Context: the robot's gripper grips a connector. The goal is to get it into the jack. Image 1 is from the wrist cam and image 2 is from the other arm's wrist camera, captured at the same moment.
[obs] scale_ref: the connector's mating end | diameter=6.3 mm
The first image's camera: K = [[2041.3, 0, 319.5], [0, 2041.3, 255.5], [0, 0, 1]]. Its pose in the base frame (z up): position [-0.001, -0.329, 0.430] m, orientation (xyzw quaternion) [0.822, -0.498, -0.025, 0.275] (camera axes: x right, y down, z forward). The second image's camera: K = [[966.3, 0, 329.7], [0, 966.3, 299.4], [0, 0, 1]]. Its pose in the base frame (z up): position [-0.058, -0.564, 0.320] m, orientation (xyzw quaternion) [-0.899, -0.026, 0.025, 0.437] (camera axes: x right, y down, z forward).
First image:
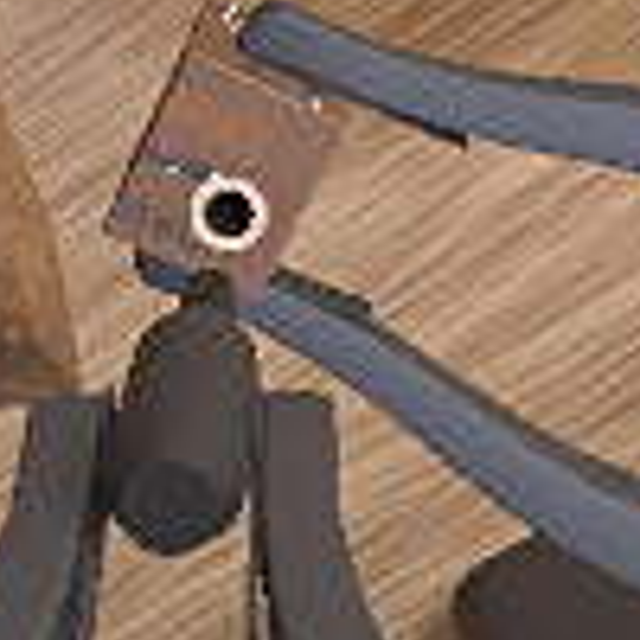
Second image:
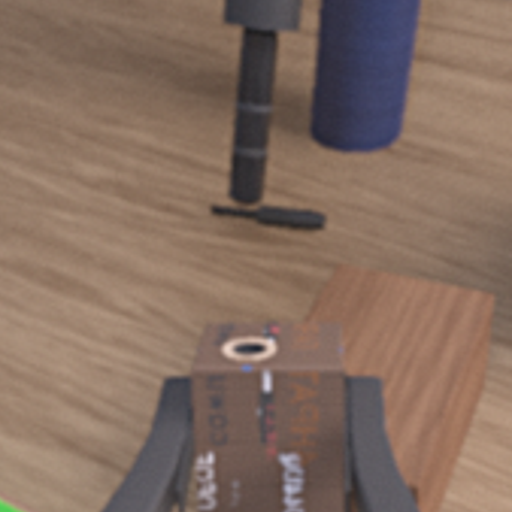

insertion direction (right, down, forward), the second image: [0.00, 0.94, 0.35]
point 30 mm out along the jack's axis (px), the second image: (244, 191)
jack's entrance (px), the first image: (228, 214)
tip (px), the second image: (245, 202)
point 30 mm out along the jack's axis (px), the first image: (208, 299)
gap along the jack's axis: 28.0 mm
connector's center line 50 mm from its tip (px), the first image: (183, 431)
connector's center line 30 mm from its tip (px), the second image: (261, 26)
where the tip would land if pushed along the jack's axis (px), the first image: (228, 213)

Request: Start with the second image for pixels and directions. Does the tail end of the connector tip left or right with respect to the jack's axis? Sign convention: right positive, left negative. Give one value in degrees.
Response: 7
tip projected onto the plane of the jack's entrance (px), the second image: (249, 348)
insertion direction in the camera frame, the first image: [0.03, -0.35, 0.94]
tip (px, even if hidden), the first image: (209, 292)
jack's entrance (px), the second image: (249, 348)
